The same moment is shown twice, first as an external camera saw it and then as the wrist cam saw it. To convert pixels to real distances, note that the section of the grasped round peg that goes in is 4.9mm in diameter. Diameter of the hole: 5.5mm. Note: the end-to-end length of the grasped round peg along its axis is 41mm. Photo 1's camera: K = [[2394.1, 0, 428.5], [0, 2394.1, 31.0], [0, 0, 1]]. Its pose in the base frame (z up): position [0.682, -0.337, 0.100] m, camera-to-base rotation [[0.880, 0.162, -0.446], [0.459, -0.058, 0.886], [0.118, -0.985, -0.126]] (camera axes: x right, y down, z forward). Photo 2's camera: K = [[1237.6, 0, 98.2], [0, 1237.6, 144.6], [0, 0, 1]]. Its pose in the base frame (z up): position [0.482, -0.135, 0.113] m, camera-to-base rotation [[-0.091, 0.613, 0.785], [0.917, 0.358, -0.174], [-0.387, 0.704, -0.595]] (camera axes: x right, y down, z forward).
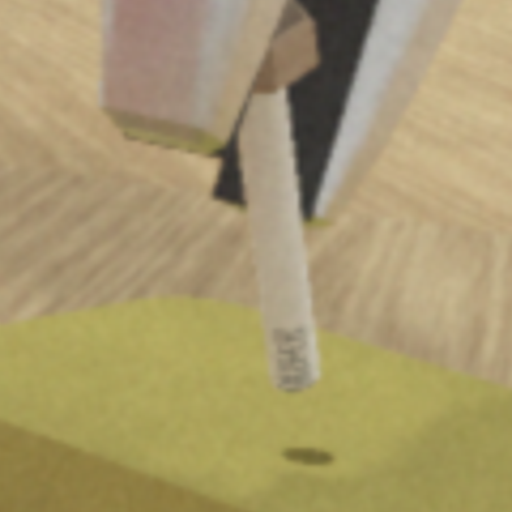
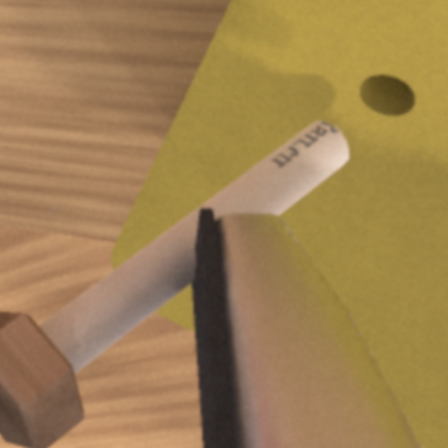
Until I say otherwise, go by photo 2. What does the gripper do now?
Tilt the grasped round peg's back end 25° right, pivoting on its tip. Shift the grasped round peg 3 mm right and 1 mm away from the camera. Then guide it straight in.
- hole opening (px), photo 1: [307, 456]
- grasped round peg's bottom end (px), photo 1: [295, 382]
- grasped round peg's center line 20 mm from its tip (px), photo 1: [274, 214]
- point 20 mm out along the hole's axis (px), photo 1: [329, 262]
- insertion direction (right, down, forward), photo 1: [-0.12, 0.99, 0.13]
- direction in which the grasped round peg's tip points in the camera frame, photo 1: [0.07, 0.87, 0.49]
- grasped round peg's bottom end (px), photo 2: [334, 139]
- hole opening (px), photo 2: [387, 95]
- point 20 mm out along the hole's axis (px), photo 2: [330, 249]
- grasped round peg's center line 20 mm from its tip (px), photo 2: [183, 253]
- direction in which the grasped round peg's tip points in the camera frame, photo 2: [0.74, -0.50, 0.45]
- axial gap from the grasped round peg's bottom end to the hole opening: 8 mm
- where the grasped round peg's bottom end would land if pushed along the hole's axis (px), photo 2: [357, 80]
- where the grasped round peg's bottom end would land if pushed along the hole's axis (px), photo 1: [286, 461]
